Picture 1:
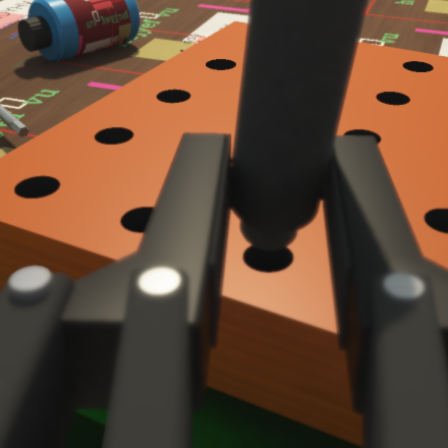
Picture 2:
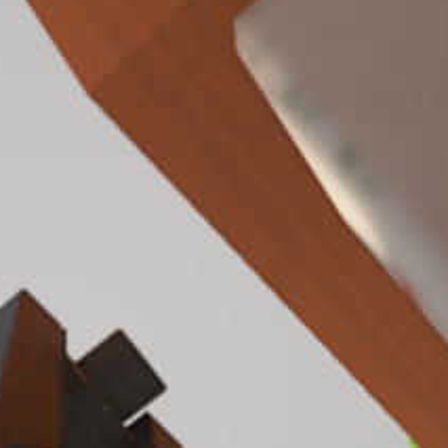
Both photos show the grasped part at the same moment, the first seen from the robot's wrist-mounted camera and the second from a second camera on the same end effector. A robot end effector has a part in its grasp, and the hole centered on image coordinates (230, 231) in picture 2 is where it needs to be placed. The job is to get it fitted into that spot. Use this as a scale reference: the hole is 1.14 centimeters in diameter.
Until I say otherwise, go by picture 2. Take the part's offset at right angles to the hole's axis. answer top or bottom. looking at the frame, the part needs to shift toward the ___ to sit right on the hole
top
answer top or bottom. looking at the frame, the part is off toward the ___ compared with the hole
bottom
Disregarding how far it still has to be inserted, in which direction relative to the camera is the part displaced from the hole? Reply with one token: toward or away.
toward
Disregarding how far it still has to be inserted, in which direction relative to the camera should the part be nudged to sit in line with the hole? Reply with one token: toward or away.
away
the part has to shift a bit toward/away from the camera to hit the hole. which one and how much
away, 15.2 mm
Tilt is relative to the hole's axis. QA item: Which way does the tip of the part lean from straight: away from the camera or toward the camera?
The tip leans 14° away from the camera.
